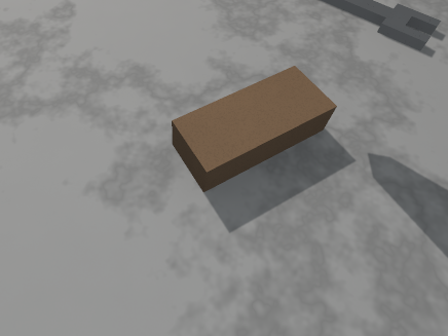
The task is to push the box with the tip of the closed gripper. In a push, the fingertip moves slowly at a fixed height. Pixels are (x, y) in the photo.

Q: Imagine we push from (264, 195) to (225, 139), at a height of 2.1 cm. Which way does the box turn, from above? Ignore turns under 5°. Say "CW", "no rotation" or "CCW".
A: CW

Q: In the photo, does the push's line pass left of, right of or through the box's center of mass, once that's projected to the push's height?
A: Left of it
